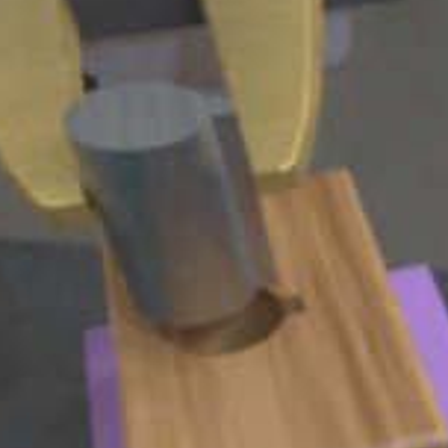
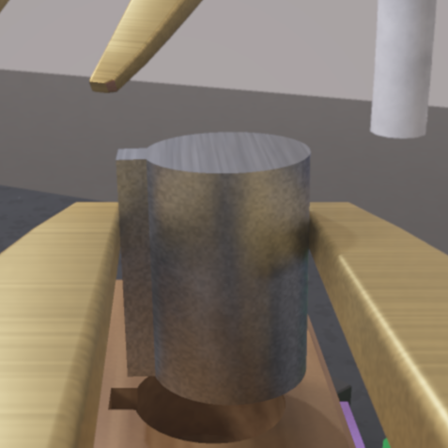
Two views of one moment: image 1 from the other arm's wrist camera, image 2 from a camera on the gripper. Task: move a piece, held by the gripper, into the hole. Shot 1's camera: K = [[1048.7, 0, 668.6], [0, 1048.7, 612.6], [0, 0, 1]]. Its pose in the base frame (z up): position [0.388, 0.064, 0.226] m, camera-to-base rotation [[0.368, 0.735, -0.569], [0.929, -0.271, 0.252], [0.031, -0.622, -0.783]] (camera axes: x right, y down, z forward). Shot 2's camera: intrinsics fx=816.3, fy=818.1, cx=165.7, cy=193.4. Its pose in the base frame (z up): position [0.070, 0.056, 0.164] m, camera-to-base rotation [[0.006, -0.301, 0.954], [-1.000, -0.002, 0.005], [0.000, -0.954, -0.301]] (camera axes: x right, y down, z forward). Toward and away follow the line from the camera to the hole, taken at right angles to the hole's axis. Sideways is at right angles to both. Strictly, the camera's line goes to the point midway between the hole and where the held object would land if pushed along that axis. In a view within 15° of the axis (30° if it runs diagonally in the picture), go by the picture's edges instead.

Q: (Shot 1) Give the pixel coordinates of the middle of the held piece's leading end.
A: (195, 288)
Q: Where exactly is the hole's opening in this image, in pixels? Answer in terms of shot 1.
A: (222, 318)
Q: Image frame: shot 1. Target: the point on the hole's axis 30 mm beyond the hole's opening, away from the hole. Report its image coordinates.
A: (172, 180)
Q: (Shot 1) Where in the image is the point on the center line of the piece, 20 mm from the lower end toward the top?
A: (164, 194)
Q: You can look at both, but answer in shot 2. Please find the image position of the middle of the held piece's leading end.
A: (229, 363)
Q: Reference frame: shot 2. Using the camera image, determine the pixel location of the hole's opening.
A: (209, 398)
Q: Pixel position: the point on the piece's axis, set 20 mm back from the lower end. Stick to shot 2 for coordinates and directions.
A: (227, 245)
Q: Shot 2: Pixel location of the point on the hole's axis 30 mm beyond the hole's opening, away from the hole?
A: (212, 225)
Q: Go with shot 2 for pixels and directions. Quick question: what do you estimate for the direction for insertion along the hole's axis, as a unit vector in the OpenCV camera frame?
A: [0.00, 0.95, 0.30]
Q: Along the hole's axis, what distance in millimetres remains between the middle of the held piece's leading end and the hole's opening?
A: 7.1 mm
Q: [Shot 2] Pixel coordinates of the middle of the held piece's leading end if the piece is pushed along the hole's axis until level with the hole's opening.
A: (228, 402)
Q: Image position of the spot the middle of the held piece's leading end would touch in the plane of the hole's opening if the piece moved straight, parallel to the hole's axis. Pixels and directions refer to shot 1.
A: (206, 318)
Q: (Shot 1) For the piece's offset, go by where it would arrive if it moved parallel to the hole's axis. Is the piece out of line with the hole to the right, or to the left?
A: left
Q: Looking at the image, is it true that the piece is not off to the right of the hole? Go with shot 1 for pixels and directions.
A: Yes
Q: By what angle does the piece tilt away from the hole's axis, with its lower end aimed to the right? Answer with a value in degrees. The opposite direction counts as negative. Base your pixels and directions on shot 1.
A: -1.9
